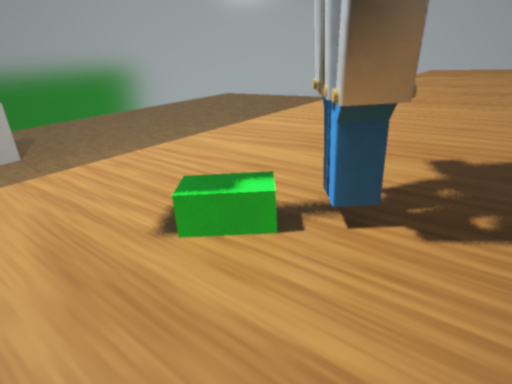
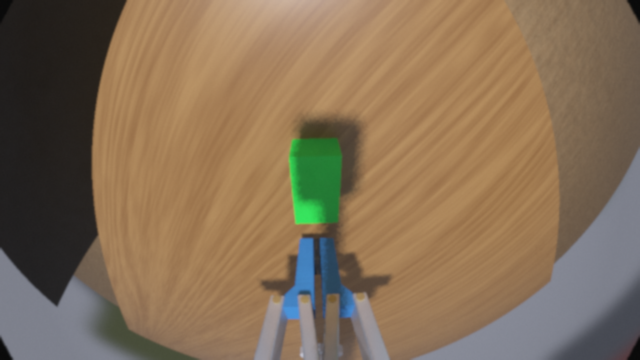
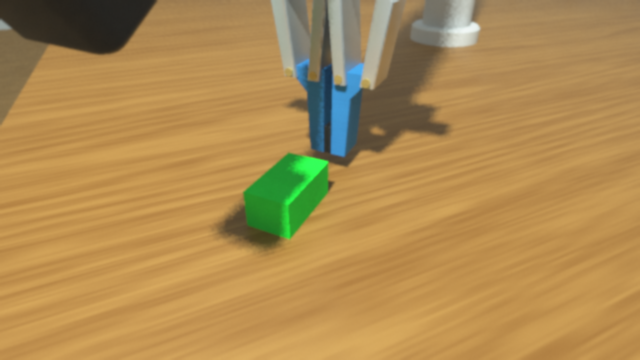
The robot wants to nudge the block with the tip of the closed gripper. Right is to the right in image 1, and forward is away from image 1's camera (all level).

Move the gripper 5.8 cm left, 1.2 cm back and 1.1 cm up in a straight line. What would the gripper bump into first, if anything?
The block
